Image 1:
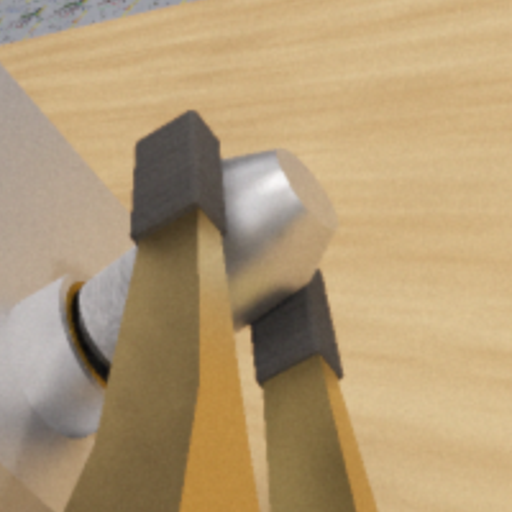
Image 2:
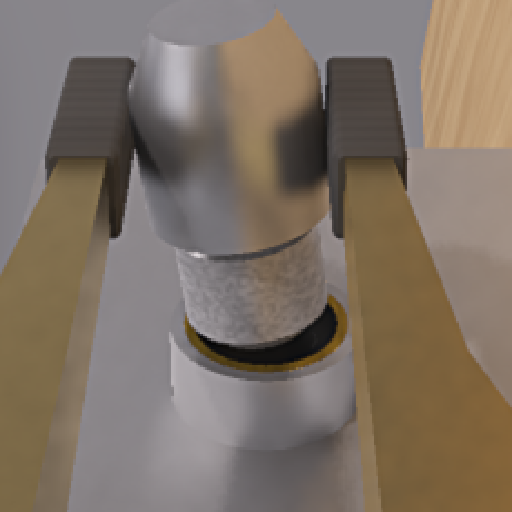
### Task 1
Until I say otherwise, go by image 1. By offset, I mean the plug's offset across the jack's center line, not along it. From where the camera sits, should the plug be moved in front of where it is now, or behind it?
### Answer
behind
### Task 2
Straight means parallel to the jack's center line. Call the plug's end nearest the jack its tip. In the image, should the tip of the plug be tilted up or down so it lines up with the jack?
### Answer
up
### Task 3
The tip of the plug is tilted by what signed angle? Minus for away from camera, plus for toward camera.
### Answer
-4°
